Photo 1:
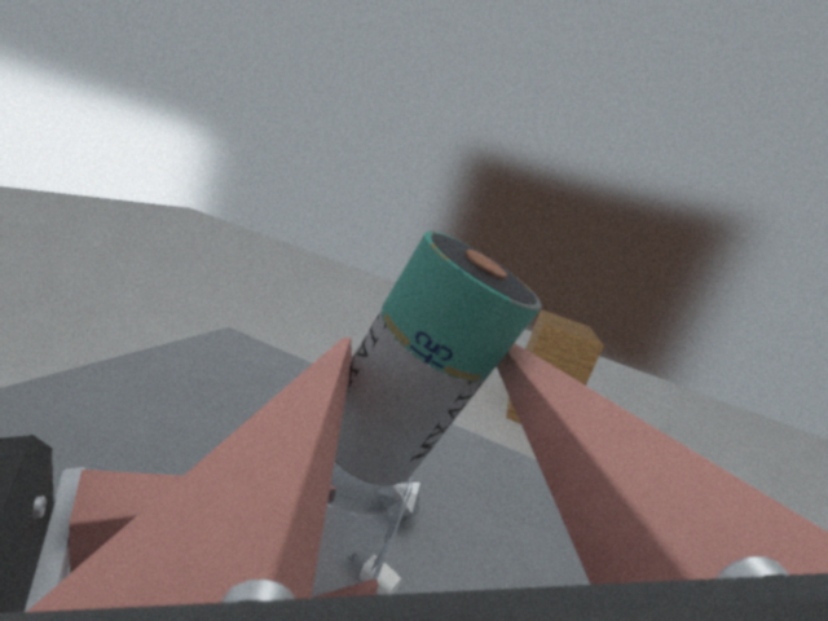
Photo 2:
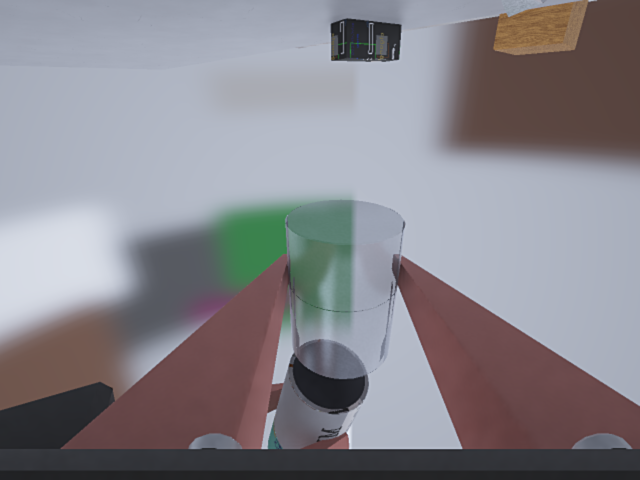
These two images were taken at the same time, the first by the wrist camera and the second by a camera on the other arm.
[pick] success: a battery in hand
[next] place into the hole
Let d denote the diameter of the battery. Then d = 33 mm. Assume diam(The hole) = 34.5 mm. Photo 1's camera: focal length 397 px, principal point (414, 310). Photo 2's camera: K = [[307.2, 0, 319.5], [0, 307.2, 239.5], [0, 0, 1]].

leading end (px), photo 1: (369, 436)
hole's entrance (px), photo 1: (357, 468)
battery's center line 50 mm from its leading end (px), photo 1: (459, 303)
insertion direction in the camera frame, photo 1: [-0.31, 0.91, 0.26]
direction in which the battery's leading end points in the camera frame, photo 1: [-0.49, 0.79, 0.37]
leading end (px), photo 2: (329, 372)
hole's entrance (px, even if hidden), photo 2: (340, 339)
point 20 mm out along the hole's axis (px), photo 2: (338, 376)
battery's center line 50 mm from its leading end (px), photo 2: (304, 434)
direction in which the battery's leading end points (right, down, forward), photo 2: [0.22, -0.83, -0.51]
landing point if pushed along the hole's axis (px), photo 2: (329, 343)
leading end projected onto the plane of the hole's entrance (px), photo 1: (355, 478)
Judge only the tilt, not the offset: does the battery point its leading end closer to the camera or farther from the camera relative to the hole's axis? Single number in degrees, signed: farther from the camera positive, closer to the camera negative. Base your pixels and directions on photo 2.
-5
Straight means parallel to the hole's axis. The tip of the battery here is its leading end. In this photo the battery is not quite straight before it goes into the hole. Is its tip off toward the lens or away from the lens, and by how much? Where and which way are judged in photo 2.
Toward the lens, 5°
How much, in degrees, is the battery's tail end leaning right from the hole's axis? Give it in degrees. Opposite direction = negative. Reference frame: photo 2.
-13
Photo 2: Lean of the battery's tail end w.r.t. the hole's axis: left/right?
left
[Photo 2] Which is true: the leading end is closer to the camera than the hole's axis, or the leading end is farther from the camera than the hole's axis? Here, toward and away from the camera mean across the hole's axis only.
closer
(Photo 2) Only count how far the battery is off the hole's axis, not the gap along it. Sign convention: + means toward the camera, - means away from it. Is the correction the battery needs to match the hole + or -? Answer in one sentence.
The correction is -.
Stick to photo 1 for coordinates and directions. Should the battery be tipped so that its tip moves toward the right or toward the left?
Its tip should move toward the right.
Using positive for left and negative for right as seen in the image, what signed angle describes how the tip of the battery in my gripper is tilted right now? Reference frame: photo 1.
12°
